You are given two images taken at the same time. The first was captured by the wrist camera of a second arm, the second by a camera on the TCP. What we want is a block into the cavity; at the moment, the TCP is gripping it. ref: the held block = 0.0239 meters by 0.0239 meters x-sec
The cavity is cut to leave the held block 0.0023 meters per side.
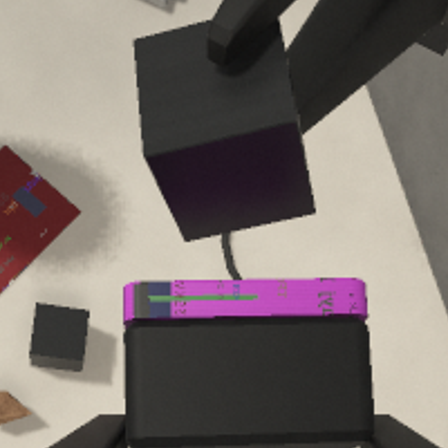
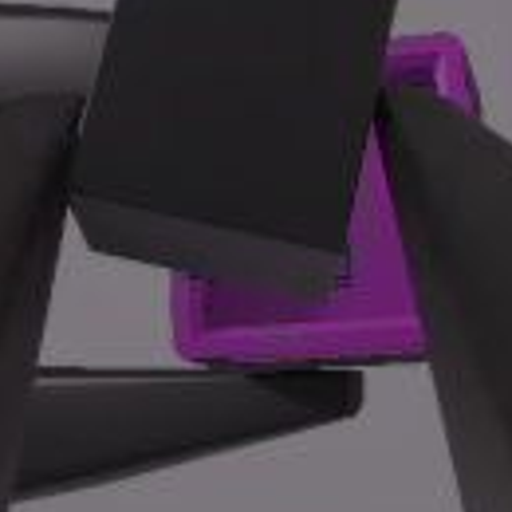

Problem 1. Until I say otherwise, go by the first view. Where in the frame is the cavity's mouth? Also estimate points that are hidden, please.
[238, 313]
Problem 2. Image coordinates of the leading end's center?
[235, 187]
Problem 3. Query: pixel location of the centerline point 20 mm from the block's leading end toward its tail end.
[223, 94]
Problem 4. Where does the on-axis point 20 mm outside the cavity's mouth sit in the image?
[233, 198]
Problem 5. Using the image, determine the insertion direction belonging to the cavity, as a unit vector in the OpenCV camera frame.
[0.04, 0.99, -0.15]
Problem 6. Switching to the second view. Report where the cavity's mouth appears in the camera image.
[317, 195]
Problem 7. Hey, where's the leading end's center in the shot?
[235, 165]
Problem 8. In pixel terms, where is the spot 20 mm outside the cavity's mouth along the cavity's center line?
[280, 160]
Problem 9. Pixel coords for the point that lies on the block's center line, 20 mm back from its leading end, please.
[234, 104]
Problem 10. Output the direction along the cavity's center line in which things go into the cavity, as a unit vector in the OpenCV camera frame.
[0.22, 0.23, 0.95]
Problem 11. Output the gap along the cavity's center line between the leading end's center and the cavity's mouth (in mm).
19.8 mm
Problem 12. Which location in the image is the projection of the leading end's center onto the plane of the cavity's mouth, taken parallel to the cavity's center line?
[276, 199]
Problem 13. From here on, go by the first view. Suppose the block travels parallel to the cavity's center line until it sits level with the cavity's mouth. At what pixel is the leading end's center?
[240, 304]
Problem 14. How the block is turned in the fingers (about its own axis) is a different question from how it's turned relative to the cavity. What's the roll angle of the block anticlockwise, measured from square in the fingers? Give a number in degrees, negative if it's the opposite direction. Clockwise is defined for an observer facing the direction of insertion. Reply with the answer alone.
-14
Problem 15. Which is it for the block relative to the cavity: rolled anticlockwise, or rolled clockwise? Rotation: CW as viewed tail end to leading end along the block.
clockwise
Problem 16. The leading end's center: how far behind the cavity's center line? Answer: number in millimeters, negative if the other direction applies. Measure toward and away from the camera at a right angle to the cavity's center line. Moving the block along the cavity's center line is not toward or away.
-4.8
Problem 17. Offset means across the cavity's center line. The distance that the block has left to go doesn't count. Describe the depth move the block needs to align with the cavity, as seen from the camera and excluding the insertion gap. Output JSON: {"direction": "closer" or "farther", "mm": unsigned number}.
{"direction": "farther", "mm": 4.8}
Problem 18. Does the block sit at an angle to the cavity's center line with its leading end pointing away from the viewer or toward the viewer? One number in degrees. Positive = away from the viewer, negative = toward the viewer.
-14
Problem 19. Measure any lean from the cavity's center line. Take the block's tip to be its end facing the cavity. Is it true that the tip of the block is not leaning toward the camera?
No
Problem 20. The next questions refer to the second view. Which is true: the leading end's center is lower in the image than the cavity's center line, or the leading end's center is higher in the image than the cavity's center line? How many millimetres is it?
lower, 0.3 mm
